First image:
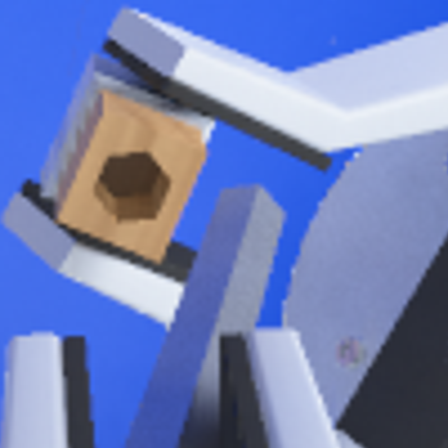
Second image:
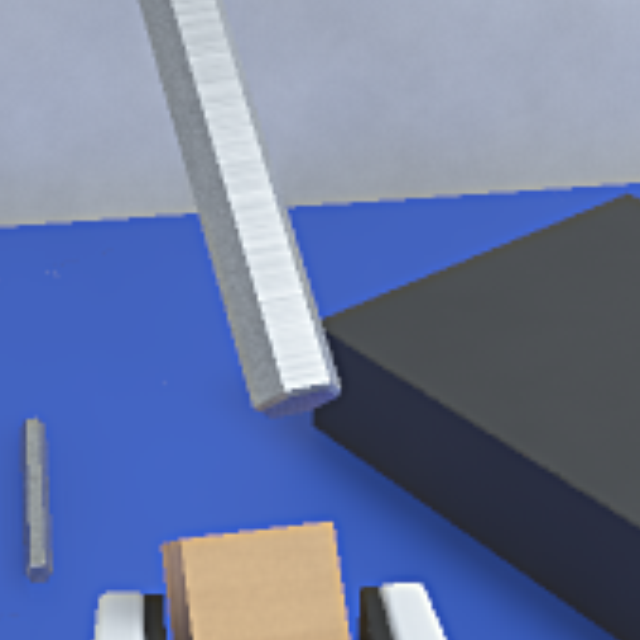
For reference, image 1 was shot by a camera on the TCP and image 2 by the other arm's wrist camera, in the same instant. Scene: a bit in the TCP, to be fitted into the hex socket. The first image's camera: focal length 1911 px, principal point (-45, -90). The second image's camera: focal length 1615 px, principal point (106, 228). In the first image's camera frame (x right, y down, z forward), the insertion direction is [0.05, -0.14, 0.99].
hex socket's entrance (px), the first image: (132, 187)
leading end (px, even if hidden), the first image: (247, 216)
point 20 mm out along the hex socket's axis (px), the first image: (140, 239)
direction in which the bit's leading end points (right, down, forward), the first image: [0.25, -0.16, 0.96]
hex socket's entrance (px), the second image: (243, 533)
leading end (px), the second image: (299, 404)
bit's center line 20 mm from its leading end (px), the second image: (240, 203)
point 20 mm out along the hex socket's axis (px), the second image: (216, 324)
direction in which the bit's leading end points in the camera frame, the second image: [0.23, 0.90, -0.36]
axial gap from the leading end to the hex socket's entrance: 10.4 mm
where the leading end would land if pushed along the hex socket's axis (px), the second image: (316, 522)
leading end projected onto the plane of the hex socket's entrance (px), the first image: (237, 190)
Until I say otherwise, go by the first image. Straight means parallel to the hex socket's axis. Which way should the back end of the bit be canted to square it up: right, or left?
It should be canted right.
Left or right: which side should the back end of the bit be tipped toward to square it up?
Right
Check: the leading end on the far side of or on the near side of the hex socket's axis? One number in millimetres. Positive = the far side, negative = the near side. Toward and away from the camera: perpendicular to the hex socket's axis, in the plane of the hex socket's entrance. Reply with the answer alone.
3.4
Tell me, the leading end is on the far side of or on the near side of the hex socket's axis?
far side
